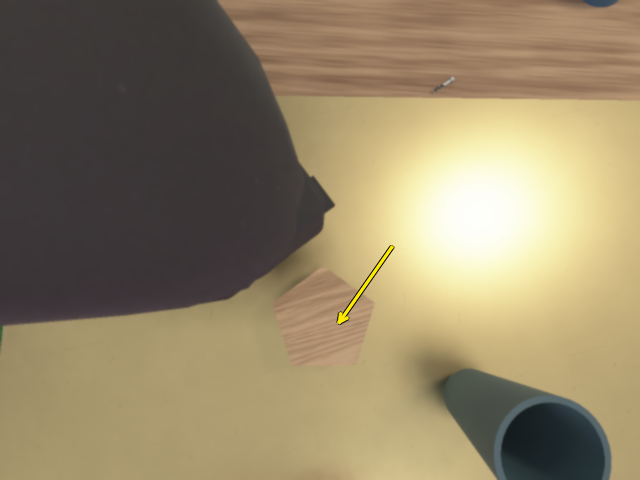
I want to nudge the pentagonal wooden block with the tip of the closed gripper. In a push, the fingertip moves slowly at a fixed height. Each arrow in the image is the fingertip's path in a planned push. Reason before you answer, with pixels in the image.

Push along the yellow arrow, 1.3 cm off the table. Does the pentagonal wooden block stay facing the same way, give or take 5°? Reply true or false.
Center of mass: [323, 317]
Path: [392, 247] to [339, 322]
Looking along the push, its line passes 1.3 cm left of the center of mass.
Pushing on the left turns it clockwise.
Answer: false
